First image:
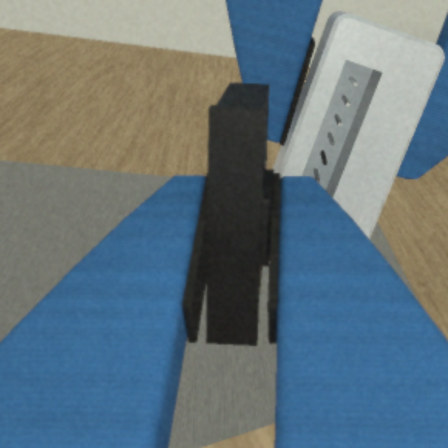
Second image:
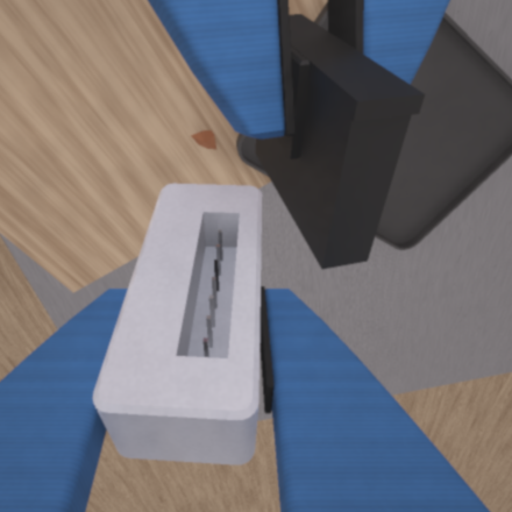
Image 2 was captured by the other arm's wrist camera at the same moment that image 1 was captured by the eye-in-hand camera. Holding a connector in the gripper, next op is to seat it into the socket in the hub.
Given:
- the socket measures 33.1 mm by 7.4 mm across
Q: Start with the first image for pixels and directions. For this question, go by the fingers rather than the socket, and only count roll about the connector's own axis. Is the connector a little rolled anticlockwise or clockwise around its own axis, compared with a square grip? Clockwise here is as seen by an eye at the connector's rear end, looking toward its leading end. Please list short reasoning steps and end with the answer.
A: Across its leading end, its midline runs from (228, 172) to (266, 174)
Square in the fingers, that would run from (228, 173) to (266, 173)
So it's rolled about 2° clockwise
Answer: clockwise

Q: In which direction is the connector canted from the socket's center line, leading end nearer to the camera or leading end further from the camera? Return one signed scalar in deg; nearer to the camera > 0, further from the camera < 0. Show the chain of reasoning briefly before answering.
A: If it were straight, the connector would be seen about 19° from end-on
It's seen about 20° from end-on
Its rear end leans 20 - 19 = 1° further from the camera, so its leading end points nearer to the camera
Answer: 1

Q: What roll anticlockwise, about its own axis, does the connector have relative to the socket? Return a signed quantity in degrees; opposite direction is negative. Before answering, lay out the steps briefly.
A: Across its leading end, its midline runs from (228, 172) to (266, 174)
Matched to the socket, that would run from (229, 167) to (265, 179)
So it's rolled about 17° anticlockwise
Answer: 17

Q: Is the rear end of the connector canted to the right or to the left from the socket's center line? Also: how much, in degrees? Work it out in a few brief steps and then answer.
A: Leading end at (247, 173)
20 mm back along its center line: (236, 221)
If it were straight, that would be at (237, 219)
The difference has a component of 1.3 px to the left
At about 7.13 px/mm, that's 1.3 / 7.13 = 0.2 mm
Its rear end leans asin(0.2 / 20) = 1° that way, so its leading end points to the right
Answer: left, 1 deg

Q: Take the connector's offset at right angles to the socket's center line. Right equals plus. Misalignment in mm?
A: -16.1 mm

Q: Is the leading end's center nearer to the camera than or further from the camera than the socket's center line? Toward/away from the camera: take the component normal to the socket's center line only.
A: further
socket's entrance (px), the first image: (333, 146)
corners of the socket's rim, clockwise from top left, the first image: (345, 59), (382, 72), (321, 227), (286, 215)
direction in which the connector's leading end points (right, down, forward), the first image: [0.02, -0.22, 0.98]
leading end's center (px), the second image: (301, 199)
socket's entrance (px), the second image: (213, 272)
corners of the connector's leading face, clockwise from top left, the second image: (255, 154), (288, 150), (367, 262), (321, 271)
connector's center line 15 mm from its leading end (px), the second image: (313, 112)
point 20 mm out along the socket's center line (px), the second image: (207, 171)
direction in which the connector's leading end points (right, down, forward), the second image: [0.00, 0.75, 0.66]
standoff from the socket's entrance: 10.4 mm
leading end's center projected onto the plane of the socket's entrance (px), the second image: (295, 246)
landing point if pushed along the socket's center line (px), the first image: (250, 156)
